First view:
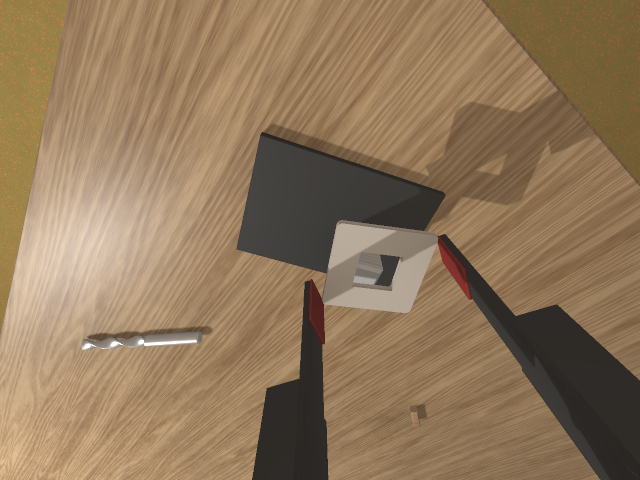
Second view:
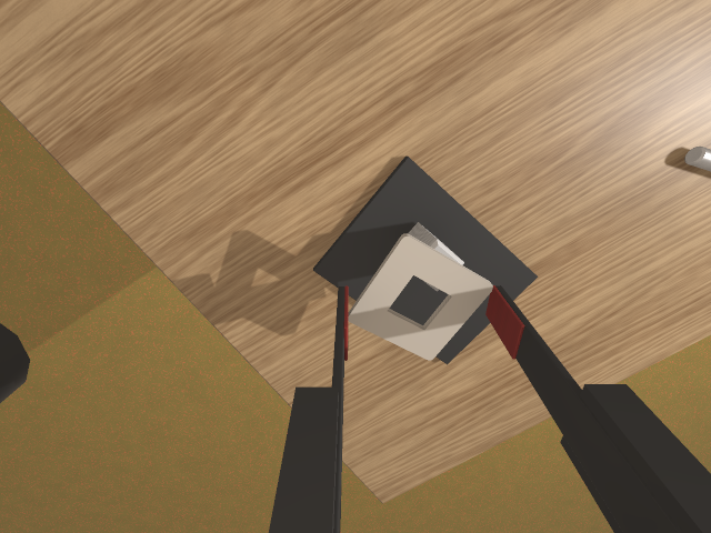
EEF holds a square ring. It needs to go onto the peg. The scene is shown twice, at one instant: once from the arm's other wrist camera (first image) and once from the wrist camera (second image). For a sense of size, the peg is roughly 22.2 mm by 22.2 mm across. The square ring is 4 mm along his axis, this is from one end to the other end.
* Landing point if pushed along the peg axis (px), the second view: [413, 292]

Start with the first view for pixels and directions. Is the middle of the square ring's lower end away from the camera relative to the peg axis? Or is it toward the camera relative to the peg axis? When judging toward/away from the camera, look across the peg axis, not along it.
Toward

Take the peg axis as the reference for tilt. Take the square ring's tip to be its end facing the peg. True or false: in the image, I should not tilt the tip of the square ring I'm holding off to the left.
True

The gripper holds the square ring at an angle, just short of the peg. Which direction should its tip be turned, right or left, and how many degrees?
Right, 4 degrees
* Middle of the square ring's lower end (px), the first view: [375, 268]

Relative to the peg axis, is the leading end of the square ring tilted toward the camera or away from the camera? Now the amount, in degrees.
4° away

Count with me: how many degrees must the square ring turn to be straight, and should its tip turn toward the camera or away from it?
4 degrees, toward the camera.
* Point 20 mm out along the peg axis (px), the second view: [451, 282]
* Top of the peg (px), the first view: [360, 280]
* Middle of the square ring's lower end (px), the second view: [417, 299]

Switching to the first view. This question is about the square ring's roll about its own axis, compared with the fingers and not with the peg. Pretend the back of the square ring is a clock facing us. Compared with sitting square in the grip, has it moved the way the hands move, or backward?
It has moved the way the hands move, 31°.
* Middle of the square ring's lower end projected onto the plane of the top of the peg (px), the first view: [373, 258]
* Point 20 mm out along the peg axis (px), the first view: [363, 303]
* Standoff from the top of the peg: 9.2 mm
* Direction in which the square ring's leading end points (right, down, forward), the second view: [-0.02, -0.42, 0.91]

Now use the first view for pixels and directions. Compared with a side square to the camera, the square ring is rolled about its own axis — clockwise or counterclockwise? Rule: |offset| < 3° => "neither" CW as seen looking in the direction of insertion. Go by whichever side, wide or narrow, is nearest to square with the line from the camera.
Clockwise
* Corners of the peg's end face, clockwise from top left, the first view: [352, 266], [379, 273], [368, 293], [342, 286]
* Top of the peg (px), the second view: [438, 267]

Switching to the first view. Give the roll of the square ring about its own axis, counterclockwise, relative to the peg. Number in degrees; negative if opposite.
9

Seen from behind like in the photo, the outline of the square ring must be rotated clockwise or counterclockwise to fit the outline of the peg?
clockwise
